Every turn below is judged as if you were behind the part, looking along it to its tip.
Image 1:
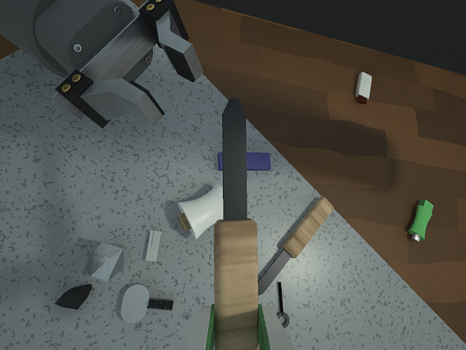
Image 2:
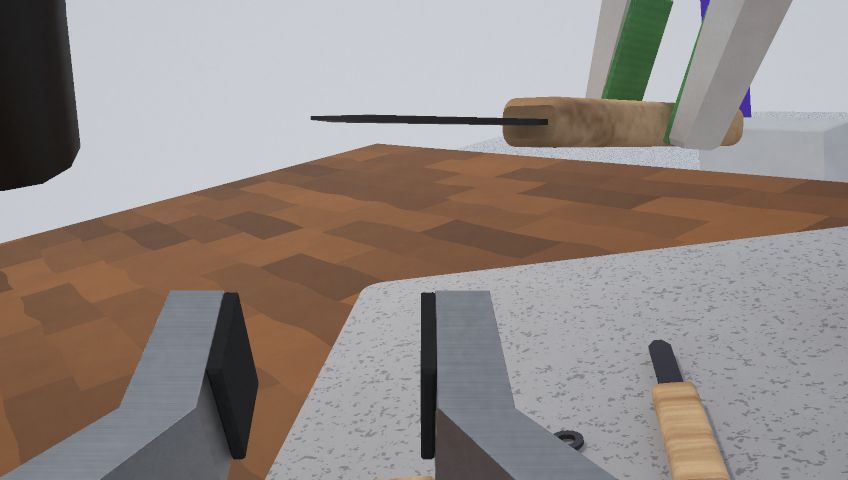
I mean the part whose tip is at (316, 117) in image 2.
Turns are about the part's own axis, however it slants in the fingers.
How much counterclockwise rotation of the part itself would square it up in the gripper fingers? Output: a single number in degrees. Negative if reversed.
16
